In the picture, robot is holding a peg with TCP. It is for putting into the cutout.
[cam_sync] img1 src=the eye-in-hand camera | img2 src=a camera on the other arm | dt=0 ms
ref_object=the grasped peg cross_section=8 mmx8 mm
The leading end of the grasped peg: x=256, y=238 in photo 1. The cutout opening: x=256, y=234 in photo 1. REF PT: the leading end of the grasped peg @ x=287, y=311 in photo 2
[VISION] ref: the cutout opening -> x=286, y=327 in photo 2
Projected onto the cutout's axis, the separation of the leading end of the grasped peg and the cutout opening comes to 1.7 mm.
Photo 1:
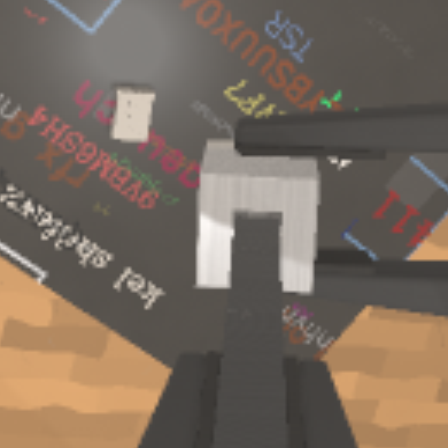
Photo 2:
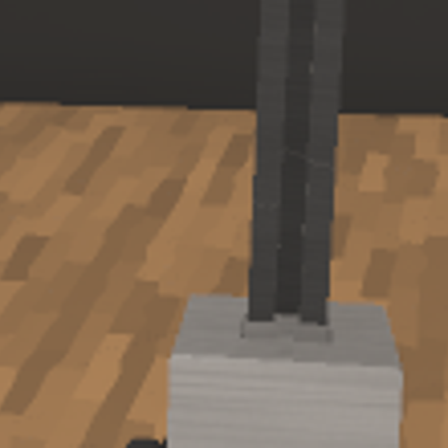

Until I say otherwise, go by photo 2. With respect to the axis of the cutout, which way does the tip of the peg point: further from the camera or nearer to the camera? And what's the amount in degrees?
0°
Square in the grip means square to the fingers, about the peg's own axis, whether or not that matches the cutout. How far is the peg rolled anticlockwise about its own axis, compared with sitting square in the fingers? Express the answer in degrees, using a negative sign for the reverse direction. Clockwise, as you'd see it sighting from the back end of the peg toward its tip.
0
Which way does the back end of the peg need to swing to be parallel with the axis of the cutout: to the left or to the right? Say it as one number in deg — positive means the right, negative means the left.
0
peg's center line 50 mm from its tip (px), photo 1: x=252, y=365
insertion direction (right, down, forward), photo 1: [0.06, -0.21, 0.98]
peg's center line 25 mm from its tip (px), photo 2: x=299, y=69
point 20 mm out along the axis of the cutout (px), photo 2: x=295, y=135
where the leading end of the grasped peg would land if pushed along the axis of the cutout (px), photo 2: x=286, y=327
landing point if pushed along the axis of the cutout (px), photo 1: x=256, y=234
